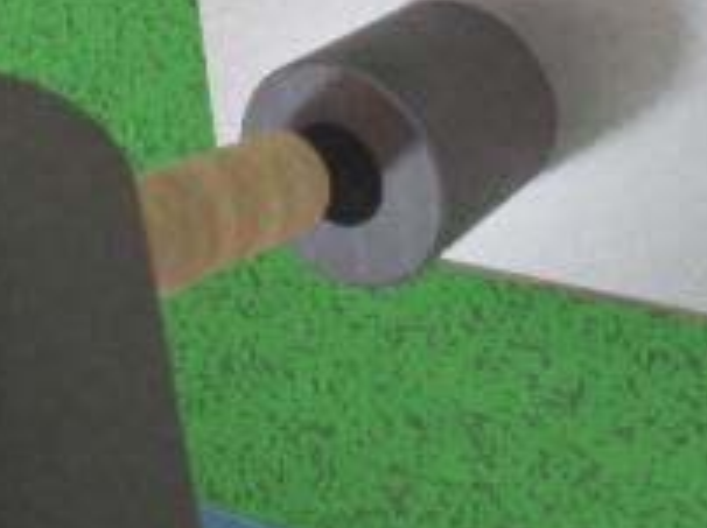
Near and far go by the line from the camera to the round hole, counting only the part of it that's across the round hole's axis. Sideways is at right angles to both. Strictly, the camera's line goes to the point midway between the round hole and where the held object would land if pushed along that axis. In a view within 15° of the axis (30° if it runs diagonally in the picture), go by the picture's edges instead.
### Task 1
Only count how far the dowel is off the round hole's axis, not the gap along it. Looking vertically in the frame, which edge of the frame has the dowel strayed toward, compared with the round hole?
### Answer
The top edge

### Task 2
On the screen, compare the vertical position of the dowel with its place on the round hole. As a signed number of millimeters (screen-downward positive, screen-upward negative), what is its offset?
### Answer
-1.6 mm

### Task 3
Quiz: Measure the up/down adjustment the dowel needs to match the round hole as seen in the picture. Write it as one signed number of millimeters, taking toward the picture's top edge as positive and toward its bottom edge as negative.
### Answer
-1.6 mm

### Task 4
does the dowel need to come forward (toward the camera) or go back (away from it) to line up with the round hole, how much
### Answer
forward, 2.3 mm

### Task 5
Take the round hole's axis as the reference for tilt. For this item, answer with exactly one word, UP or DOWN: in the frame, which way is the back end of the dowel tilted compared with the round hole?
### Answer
UP

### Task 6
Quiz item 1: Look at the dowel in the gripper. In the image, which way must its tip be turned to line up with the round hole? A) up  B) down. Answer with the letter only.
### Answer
A

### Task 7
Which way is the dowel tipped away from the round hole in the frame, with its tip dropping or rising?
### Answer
dropping

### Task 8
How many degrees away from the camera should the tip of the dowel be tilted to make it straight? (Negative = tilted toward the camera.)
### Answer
-9°

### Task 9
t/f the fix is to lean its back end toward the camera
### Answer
false
